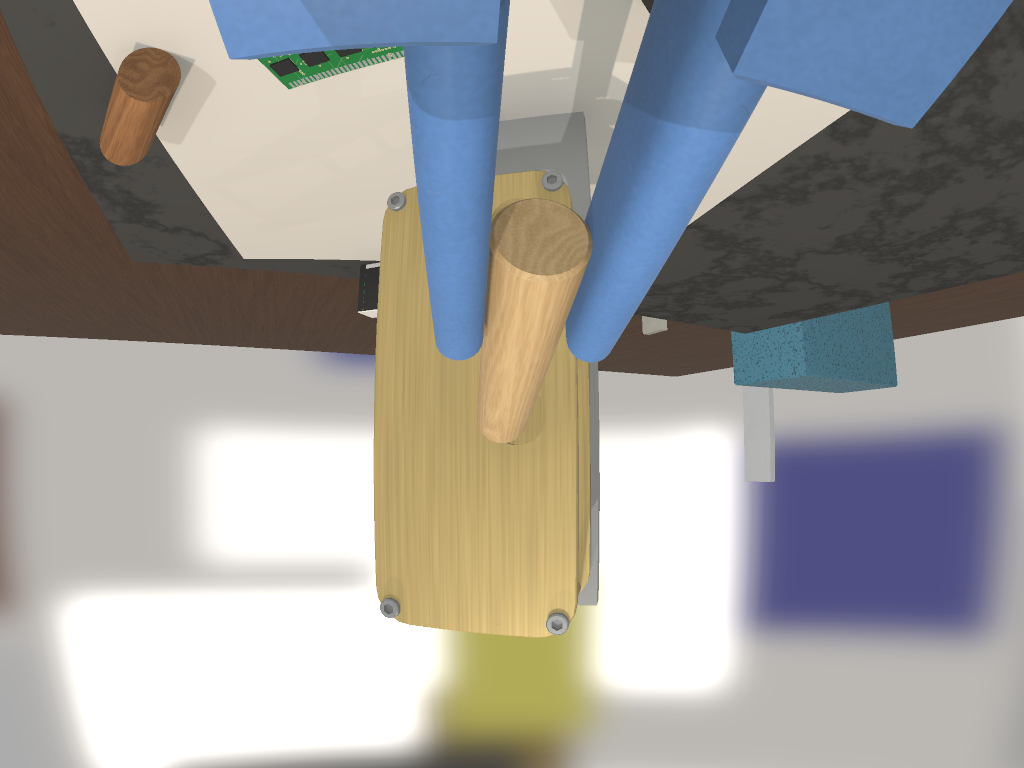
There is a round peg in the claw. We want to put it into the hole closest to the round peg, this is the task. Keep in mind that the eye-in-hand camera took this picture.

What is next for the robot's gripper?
Tilt the round peg's back end 18° to the left and 13° toward the bottom of the picture, pivoting on its tip. Shift the round peg 4.0 mm to the right and 1.4 mm toward the top of the picture. Then guide it straight in.
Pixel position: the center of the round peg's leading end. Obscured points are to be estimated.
(501, 419)
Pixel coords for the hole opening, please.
(517, 415)
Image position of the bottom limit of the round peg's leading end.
(502, 441)
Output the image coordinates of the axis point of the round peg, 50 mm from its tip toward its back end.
(516, 352)
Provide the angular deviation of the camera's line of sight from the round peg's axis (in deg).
16°
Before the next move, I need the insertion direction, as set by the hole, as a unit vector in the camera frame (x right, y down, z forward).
[0.23, 0.11, 0.97]
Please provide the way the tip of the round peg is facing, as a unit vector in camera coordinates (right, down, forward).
[-0.08, 0.34, 0.94]
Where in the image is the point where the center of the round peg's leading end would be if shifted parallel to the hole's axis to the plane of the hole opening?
(503, 420)
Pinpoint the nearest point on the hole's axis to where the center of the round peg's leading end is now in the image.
(515, 415)
